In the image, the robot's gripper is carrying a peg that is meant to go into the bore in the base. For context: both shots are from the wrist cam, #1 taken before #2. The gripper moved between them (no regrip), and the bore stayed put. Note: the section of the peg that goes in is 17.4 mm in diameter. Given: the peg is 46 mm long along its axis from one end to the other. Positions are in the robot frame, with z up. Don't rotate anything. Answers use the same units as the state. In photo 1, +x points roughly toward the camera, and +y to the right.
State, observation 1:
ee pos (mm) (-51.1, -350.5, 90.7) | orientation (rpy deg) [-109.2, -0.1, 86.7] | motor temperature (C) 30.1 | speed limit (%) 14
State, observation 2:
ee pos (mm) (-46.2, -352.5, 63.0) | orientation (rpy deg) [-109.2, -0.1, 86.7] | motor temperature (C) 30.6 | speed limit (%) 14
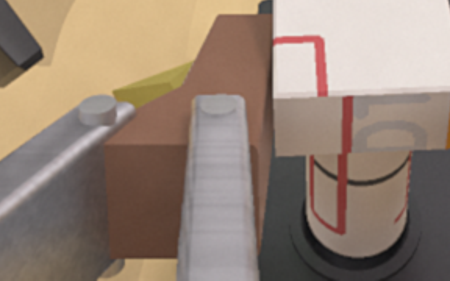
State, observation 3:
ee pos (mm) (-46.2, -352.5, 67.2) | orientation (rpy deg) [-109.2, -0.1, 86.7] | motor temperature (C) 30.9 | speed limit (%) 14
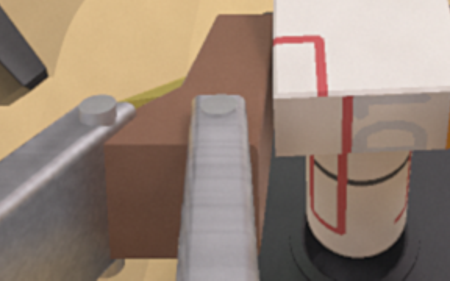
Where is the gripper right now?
(-46.2, -352.5, 67.2)

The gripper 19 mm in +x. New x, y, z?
(-27.2, -352.5, 67.2)
